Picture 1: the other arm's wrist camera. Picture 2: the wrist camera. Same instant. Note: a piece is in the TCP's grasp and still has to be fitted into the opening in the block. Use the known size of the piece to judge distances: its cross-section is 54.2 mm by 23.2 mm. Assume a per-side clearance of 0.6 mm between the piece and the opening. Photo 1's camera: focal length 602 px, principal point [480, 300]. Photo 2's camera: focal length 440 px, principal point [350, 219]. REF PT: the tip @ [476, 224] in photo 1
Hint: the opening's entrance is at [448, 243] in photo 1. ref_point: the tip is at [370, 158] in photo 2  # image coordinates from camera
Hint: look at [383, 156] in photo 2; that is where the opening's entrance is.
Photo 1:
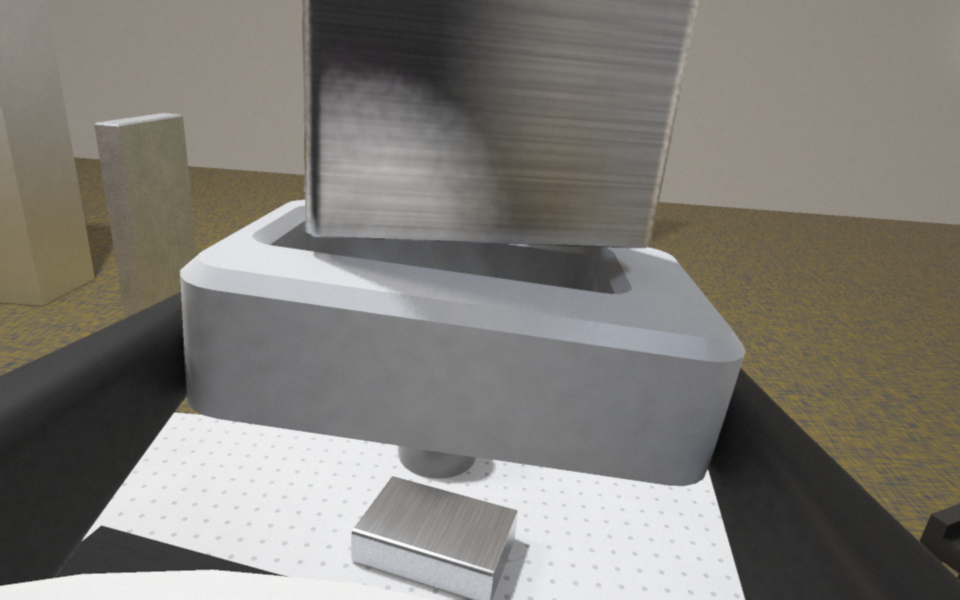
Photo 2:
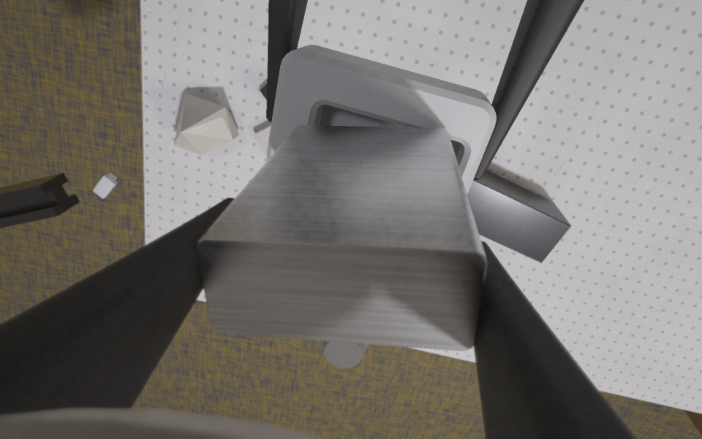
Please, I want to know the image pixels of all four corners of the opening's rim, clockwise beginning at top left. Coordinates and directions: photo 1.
[258, 239], [311, 205], [601, 247], [621, 291]
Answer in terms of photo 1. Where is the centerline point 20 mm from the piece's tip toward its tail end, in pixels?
[487, 99]
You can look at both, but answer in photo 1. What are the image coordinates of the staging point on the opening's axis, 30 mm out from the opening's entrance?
[470, 54]
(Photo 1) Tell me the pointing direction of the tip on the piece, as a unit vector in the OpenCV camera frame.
[-0.09, 0.93, 0.36]
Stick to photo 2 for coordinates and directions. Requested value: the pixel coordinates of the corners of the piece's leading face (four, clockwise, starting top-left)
[294, 124], [449, 128], [443, 190], [298, 185]
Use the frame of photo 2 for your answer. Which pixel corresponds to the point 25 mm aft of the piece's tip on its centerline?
[363, 184]
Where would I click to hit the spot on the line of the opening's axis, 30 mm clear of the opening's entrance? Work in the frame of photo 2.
[374, 186]
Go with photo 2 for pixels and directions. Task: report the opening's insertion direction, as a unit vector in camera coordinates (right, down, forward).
[0.15, -0.44, 0.89]
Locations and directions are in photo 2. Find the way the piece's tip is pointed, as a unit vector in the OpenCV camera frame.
[0.11, -0.45, 0.89]
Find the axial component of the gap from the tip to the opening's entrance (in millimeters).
3.9
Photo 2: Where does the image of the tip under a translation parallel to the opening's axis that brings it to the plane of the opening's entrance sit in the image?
[371, 154]
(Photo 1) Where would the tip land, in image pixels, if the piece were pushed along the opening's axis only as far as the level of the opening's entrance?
[474, 246]
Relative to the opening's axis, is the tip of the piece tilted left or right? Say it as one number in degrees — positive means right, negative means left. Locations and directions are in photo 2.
-2
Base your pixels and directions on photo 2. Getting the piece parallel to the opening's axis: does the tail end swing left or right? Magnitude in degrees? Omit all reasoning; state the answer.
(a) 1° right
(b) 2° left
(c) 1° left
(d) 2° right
b
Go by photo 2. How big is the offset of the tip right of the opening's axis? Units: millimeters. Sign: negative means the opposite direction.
-4.3
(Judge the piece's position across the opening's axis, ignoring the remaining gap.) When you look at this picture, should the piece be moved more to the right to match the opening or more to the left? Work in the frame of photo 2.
right
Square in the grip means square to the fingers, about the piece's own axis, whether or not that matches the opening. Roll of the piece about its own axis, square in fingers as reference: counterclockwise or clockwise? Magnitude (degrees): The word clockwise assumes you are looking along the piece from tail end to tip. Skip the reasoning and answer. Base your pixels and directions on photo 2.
8° counterclockwise
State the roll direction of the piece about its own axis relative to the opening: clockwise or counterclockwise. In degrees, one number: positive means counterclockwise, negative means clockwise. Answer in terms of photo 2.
14
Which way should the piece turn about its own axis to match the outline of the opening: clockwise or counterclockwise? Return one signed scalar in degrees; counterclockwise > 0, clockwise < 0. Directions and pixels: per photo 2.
-14
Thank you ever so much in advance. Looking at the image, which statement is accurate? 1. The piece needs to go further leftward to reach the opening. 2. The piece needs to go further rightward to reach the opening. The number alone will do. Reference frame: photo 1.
1
